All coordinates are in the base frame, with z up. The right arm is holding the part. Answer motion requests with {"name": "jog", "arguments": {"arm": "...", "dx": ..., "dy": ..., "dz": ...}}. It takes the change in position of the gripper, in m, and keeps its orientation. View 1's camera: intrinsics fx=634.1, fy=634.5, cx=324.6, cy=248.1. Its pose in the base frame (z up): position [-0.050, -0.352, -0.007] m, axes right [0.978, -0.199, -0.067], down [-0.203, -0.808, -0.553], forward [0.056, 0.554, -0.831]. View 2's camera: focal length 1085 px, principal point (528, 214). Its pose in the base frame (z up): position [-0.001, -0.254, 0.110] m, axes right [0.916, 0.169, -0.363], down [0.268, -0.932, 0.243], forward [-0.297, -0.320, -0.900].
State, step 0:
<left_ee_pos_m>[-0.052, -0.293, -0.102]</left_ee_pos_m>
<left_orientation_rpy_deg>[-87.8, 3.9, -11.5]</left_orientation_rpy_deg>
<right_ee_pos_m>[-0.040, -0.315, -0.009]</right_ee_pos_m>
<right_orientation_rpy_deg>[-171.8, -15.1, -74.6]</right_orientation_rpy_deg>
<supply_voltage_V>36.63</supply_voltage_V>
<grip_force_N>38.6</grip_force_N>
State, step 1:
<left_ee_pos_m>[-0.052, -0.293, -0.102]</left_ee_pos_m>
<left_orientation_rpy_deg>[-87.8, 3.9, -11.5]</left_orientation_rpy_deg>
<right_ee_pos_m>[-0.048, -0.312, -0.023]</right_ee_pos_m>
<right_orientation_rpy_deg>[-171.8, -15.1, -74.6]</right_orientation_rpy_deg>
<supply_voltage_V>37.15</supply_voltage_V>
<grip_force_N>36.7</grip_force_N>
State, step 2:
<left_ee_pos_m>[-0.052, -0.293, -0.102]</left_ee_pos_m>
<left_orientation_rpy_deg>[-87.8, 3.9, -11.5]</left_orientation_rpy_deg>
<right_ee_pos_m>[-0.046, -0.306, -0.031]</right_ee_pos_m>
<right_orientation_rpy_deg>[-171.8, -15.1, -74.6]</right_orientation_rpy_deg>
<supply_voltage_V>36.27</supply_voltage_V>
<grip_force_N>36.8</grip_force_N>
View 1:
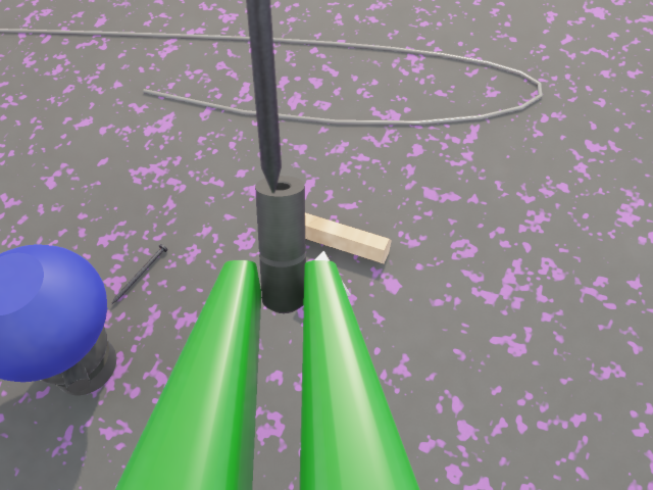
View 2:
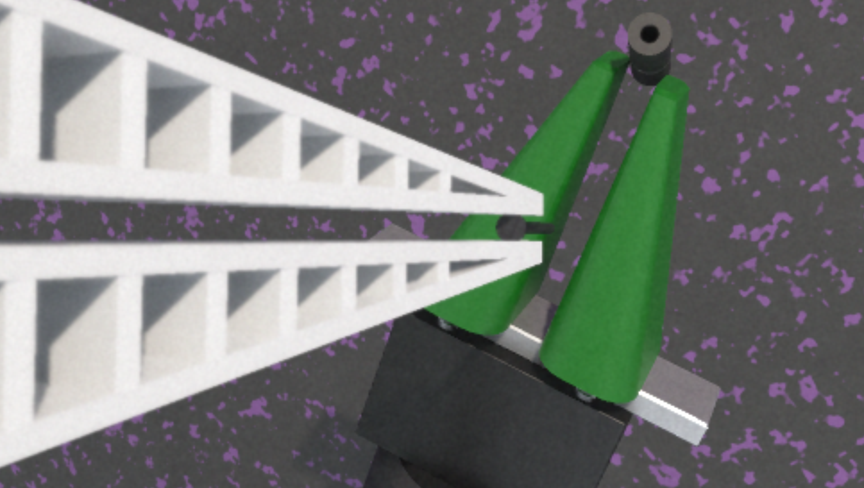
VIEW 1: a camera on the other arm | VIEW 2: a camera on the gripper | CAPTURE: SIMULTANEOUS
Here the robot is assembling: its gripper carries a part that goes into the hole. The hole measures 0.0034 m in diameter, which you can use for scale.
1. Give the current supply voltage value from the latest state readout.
36.27 V

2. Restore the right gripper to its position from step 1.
{"name": "jog", "arguments": {"arm": "right", "dx": -0.002, "dy": -0.006, "dz": 0.008}}

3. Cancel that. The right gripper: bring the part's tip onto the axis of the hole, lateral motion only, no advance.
{"name": "jog", "arguments": {"arm": "right", "dx": 0.004, "dy": 0.038, "dz": -0.018}}
